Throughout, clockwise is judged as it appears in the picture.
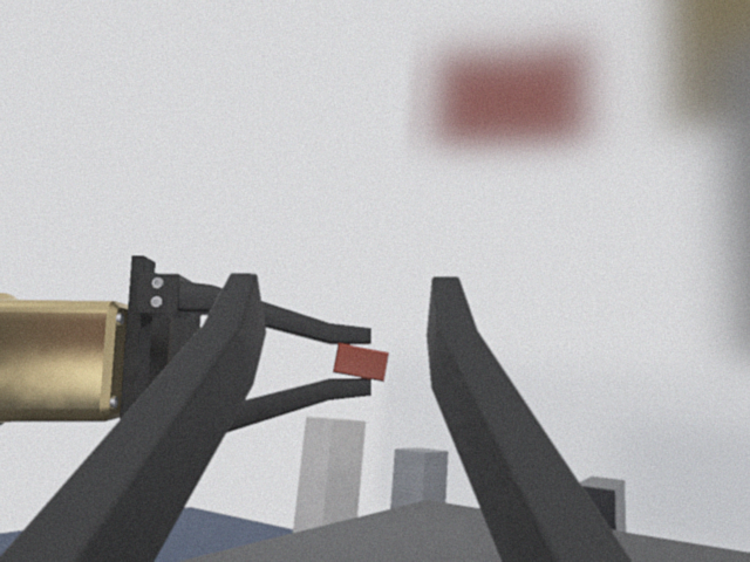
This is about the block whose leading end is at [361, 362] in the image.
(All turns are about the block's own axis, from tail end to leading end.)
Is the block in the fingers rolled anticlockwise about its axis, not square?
No
